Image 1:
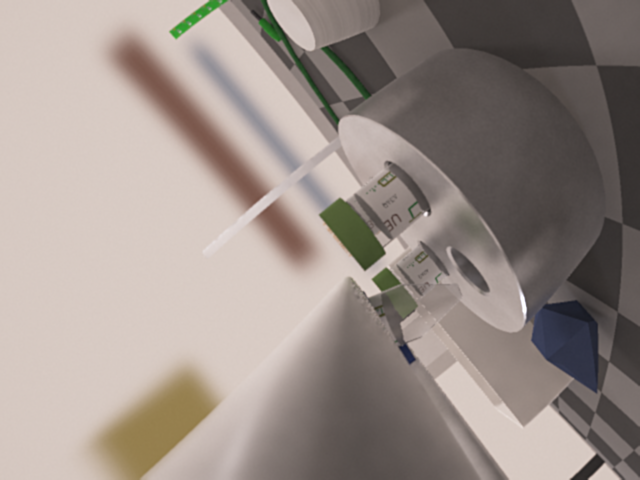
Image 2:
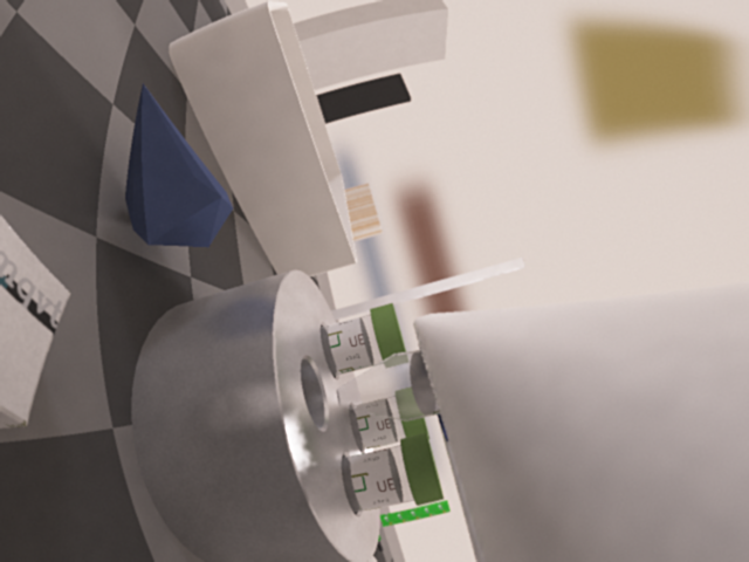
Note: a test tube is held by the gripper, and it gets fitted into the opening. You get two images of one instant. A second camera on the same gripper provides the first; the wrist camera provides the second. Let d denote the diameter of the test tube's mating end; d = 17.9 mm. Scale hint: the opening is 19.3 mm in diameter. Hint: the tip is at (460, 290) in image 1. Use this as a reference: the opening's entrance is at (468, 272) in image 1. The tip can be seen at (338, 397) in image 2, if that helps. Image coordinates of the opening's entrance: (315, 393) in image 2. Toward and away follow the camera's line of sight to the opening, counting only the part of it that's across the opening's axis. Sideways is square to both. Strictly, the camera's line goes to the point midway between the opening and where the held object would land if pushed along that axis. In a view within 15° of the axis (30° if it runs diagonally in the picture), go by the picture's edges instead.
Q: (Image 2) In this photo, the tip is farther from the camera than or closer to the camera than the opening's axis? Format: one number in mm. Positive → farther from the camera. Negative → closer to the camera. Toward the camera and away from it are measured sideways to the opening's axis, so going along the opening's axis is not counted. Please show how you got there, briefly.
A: Image 2: tip at (338, 397), opening at (315, 393)
Image 1: tip at (460, 290), opening at (468, 272)
Let g be the gap along the axis, d the offset away from image 2's camera, and s the offset downward in image 2
s ≈ 2.4 mm
In image 2 it looks 5.2 mm out along the axis: 0.96 g + 0.28 d = 5.2
In image 1 it looks 2.5 mm across the axis (down is positive): -0.76 d - 0.66 s = 2.5
Solving: g = 7.0 mm, d = -5.4 mm
Answer: -5.4
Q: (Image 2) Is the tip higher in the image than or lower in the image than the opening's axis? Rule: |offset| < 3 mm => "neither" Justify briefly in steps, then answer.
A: Tip at (338, 397), opening at (315, 393)
Gap along the axis ≈ 7.0 mm
Pushed straight in, it lands at (311, 403)
Its miss has a component of 9.3 px down in the image
Scale that way ≈ 3.82 px/mm
Offset = 9.3 / 3.82 = 2.4 mm
Answer: neither
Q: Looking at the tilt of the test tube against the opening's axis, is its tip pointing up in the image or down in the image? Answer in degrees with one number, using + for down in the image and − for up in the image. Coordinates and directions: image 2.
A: -5
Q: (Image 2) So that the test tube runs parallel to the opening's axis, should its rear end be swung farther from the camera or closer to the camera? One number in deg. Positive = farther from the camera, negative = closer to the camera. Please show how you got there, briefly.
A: If it were straight, the test tube would be seen about 77° from end-on
It's seen about 97° from end-on
Its rear end leans 97 - 77 = 20° farther from the camera, so its tip points closer to the camera
Answer: -20
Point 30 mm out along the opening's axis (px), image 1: (396, 333)
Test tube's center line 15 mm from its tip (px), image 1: (414, 309)
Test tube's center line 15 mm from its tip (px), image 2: (395, 388)
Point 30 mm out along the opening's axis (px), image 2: (425, 365)
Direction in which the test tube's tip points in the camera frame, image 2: [-0.96, 0.08, -0.28]
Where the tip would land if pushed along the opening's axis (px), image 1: (476, 275)
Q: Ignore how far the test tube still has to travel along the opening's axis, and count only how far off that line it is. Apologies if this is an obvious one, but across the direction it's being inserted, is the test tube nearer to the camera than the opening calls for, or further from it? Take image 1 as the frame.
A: nearer
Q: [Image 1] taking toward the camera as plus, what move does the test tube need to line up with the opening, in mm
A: -5.4 mm
